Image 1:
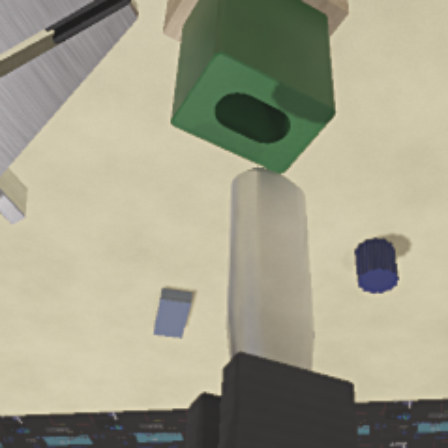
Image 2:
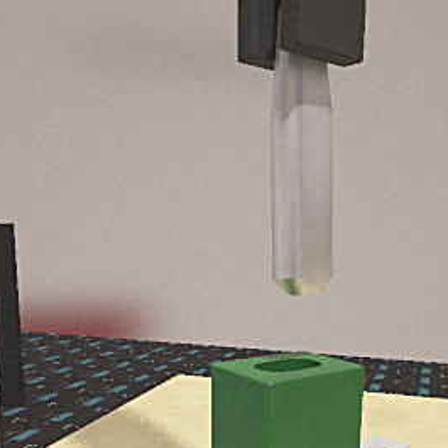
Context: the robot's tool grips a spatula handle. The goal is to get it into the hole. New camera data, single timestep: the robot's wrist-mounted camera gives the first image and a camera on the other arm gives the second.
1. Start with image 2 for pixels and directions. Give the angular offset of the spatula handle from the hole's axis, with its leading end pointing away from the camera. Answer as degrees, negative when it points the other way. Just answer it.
-1
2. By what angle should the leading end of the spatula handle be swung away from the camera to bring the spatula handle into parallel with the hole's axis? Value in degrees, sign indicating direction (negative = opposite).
1
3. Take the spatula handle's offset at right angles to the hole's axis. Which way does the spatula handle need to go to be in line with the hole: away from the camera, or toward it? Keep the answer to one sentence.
It needs to go toward the camera.
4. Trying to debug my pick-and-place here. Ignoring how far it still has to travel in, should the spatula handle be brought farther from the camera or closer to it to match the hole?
Closer
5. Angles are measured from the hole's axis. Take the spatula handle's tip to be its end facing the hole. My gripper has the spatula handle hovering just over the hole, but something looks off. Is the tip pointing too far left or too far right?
Too far right.
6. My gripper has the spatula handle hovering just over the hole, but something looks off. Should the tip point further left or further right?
Further left.
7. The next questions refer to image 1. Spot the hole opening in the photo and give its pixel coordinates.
(252, 118)
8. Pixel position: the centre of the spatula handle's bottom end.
(268, 180)
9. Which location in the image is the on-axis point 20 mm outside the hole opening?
(251, 182)
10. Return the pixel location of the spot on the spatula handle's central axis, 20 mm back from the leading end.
(269, 250)
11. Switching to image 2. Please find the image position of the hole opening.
(288, 364)
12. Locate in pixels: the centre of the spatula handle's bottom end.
(303, 293)
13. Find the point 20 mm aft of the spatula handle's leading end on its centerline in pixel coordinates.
(302, 209)
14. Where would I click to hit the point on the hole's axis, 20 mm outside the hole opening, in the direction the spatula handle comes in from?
(290, 283)
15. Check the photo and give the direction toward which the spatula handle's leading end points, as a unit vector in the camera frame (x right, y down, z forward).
[0.02, 0.98, 0.18]
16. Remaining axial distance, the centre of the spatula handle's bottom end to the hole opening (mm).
17.3 mm
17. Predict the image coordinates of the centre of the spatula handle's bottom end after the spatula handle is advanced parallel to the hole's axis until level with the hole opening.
(300, 363)
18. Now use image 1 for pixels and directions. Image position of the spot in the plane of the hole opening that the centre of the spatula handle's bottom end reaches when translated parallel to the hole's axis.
(268, 126)
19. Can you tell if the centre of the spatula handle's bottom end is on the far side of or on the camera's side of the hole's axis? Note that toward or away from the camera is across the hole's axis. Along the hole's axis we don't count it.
Far side
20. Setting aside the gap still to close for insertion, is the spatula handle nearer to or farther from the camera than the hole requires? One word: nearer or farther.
farther
